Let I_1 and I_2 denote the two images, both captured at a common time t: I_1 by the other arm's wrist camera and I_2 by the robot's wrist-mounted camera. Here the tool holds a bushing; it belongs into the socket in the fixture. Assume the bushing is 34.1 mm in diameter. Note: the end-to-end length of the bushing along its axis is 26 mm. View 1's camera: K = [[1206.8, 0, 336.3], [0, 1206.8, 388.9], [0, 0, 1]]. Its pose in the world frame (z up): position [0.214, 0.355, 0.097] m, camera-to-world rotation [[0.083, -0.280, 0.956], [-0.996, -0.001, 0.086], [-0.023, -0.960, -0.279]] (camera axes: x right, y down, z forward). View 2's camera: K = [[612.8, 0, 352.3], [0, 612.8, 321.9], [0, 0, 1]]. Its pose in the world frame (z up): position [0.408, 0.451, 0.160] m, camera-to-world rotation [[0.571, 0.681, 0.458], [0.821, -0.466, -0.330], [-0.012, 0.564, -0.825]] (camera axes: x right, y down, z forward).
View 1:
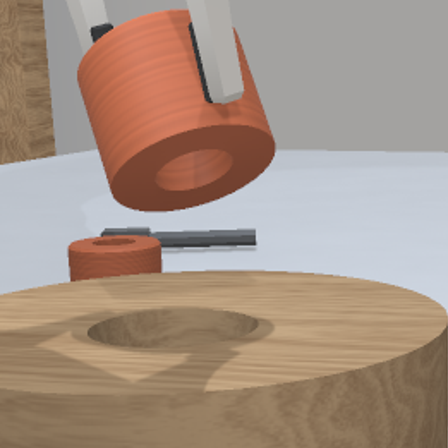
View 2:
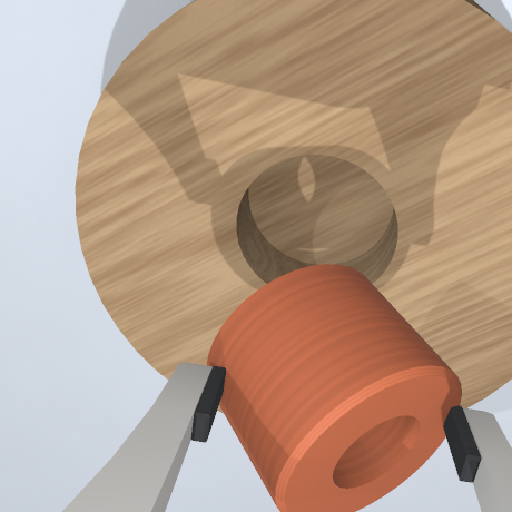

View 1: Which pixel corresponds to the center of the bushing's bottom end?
(194, 170)
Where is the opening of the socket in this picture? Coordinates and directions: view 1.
(173, 327)
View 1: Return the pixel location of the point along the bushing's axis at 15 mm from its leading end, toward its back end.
(173, 105)
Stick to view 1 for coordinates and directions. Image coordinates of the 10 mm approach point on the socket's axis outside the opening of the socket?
(170, 278)
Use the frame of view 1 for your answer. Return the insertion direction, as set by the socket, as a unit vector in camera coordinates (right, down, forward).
[0.02, 0.96, 0.28]
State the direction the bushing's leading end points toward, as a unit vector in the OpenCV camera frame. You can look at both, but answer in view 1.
[0.31, 0.92, -0.24]
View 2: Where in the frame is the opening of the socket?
(317, 233)
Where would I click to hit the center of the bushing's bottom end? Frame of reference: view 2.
(296, 342)
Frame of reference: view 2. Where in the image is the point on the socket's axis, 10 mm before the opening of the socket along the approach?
(314, 255)
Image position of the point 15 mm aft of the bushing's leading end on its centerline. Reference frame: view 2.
(339, 401)
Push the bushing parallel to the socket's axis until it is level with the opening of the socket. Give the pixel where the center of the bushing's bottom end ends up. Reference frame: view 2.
(309, 259)
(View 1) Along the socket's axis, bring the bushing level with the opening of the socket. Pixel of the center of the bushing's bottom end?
(202, 322)
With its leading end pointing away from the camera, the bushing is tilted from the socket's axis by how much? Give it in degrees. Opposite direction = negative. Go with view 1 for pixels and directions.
-32.2
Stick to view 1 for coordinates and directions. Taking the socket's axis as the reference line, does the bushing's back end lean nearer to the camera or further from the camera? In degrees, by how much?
32.2 degrees further
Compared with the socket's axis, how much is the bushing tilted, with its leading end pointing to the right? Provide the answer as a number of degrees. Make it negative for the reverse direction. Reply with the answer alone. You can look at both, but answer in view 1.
+13.1
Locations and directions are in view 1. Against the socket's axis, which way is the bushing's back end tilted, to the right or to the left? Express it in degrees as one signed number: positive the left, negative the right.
+13.1
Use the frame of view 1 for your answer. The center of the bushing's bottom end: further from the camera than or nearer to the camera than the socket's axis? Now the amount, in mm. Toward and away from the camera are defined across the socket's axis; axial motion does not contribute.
2.8 mm further
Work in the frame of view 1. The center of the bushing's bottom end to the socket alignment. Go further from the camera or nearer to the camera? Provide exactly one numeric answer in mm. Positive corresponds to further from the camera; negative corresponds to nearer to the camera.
-2.8
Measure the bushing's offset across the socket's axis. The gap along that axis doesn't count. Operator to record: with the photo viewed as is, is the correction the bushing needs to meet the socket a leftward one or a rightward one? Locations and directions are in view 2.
Rightward
